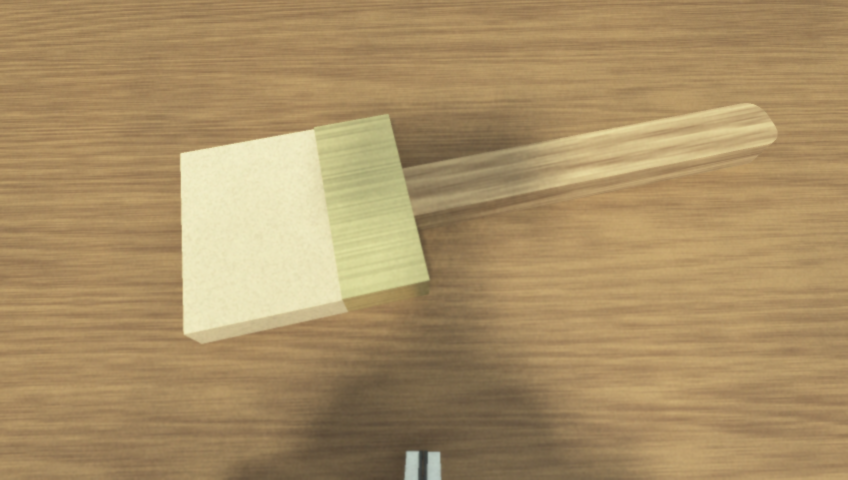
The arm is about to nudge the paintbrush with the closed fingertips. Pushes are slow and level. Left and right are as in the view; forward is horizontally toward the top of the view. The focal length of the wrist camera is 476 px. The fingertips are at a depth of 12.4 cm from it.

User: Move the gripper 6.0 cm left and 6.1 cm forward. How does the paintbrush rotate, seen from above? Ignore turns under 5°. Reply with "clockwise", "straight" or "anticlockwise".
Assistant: clockwise

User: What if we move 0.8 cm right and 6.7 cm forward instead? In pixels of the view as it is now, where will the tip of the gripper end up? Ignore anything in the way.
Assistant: (448, 234)
